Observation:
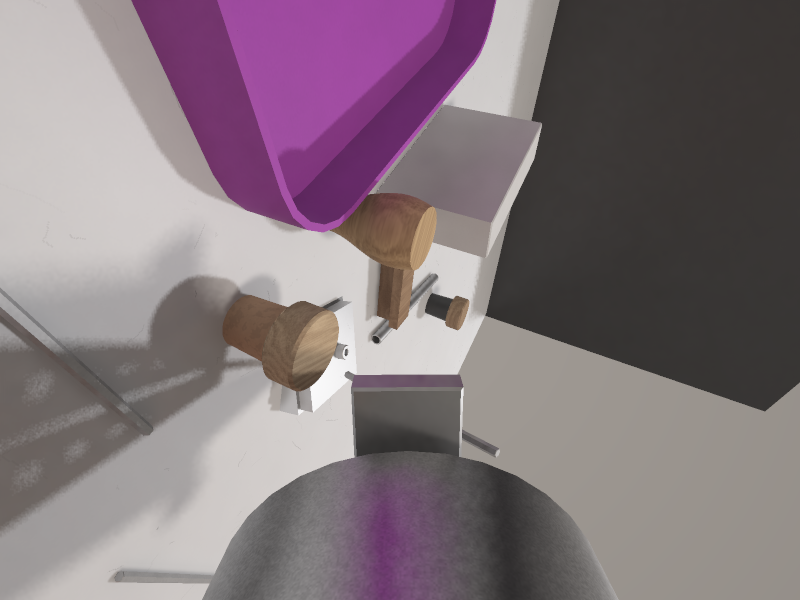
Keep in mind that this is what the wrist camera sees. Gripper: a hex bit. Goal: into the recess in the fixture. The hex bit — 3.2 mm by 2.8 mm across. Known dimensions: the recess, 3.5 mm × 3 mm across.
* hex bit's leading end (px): (346, 374)
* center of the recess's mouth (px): (346, 352)
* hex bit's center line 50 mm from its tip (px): (431, 418)
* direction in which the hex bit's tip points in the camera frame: [-0.71, -0.21, 0.68]
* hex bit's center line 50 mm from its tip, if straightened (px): (455, 394)
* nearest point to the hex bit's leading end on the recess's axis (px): (357, 354)
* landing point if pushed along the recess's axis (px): (335, 372)

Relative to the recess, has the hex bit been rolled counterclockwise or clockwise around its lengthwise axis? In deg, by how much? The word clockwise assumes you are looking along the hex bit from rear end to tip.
Can't tell exactly from this view: probably between 43.0° clockwise and 21.0° counterclockwise. A closer look or another angle would help.

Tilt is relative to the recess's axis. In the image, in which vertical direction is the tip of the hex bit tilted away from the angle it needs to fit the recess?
Up

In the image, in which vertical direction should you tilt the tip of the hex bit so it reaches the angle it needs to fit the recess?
Down

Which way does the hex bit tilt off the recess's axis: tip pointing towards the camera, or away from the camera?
away

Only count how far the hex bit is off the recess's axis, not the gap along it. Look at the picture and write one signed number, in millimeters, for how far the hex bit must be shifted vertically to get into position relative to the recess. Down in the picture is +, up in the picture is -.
-9.7 mm

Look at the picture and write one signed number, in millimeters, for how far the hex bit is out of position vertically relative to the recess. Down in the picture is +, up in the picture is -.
+9.7 mm

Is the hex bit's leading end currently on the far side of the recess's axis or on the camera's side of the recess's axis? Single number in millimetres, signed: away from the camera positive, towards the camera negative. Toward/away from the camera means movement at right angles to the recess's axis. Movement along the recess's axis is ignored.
-6.9

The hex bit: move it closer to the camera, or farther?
Farther
